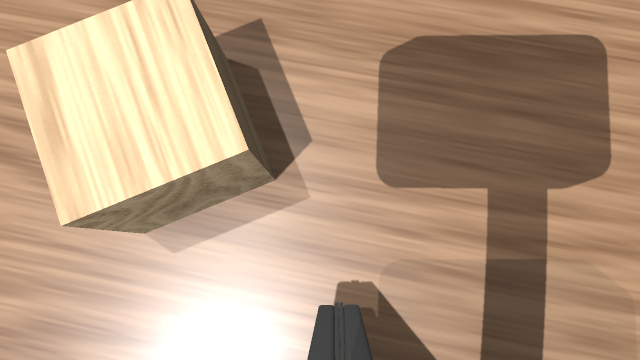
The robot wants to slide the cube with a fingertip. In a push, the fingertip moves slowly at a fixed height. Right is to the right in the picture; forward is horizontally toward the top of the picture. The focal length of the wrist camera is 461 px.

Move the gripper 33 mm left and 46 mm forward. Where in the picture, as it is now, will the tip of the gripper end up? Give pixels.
(216, 146)

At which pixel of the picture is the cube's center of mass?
(160, 125)

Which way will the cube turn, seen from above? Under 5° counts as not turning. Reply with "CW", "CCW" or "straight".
CCW
